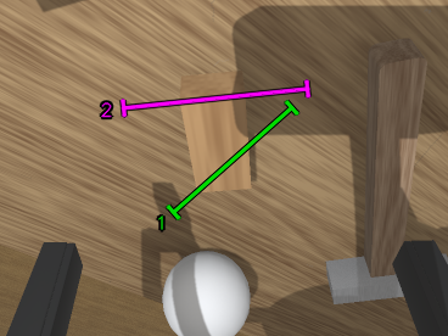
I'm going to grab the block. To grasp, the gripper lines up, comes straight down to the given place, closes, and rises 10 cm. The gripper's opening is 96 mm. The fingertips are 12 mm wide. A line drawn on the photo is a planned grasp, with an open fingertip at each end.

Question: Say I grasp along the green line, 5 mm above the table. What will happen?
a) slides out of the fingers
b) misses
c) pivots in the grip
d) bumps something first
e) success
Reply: a
